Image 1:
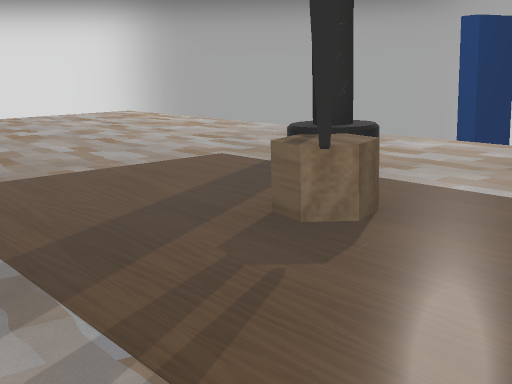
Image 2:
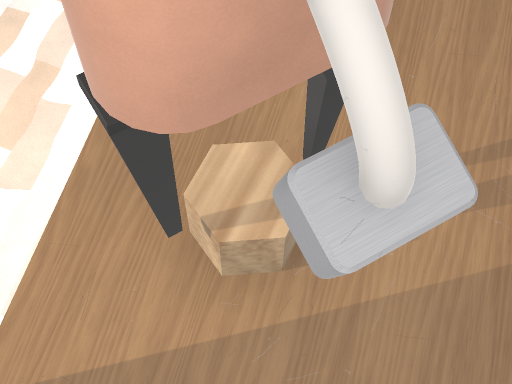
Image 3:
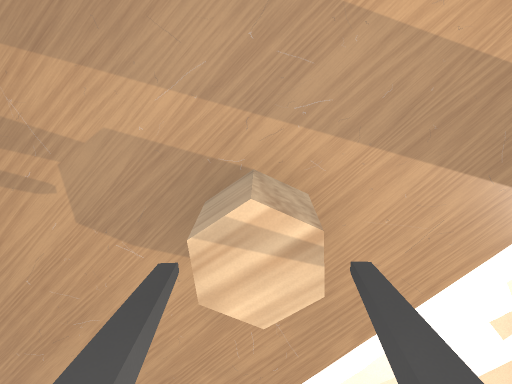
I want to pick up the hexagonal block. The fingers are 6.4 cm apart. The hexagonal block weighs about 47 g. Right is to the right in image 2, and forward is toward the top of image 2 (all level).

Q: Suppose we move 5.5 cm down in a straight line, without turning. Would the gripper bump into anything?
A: Yes.
